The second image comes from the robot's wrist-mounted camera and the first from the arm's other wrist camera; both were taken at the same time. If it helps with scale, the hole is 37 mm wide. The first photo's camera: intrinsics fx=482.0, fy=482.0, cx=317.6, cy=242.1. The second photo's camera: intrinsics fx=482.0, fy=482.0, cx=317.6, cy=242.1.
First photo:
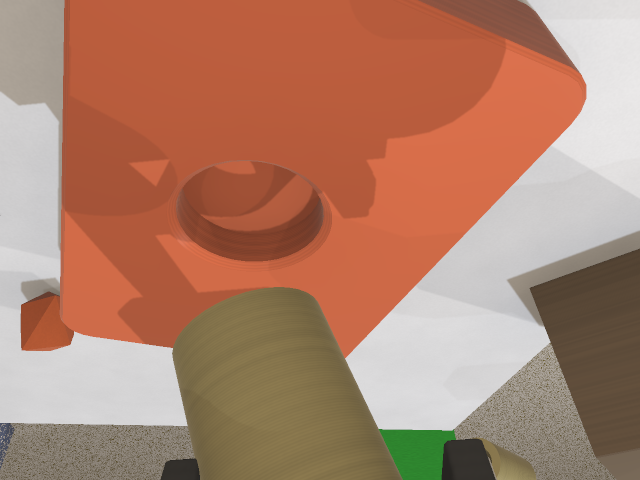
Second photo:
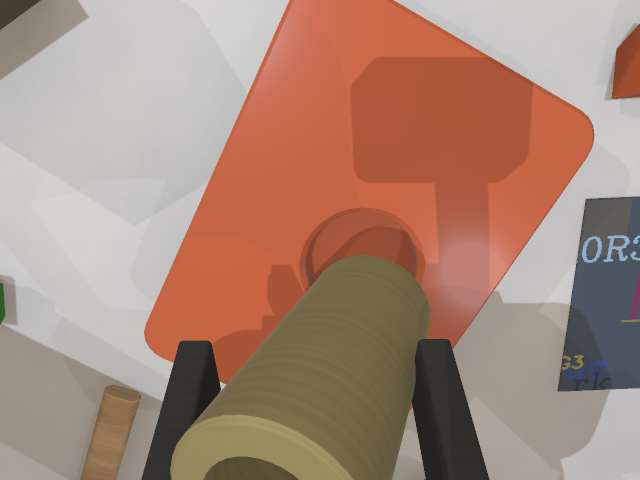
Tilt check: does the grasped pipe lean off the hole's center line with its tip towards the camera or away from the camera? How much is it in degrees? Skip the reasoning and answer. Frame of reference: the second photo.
5° away
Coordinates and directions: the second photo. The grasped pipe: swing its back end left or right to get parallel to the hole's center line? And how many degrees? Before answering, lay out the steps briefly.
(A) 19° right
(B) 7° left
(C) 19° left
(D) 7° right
Tip at (368, 312)
50 mm back along its center line: (301, 441)
If it were straight, that would be at (401, 456)
The difference has a component of 94.3 px left
At about 5.93 px/mm, that's 94.3 / 5.93 = 15.9 mm
Its back end leans asin(15.9 / 50) = 19° that way, so its tip points right
Answer: A
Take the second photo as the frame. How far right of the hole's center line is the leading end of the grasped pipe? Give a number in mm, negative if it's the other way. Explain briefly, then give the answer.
Tip at (368, 312), hole at (362, 268)
Gap along the axis ≈ 31.7 mm
Pushed straight in, it lands at (358, 265)
Its miss has a component of 3.1 px left
Scale that way ≈ 3.08 px/mm
Offset = 3.1 / 3.08 = 1.0 mm
Answer: -1.0
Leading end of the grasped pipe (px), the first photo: (250, 337)
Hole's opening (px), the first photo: (250, 222)
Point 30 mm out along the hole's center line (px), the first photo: (244, 328)
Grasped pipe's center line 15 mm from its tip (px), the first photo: (272, 401)
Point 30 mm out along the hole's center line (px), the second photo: (372, 312)
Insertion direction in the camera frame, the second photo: [-0.01, -0.34, 0.94]
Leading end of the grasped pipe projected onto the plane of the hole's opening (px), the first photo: (256, 224)
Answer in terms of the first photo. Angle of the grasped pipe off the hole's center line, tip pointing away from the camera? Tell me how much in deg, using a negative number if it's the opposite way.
4
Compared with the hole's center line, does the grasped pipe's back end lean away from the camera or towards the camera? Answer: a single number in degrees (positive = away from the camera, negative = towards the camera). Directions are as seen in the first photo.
-4
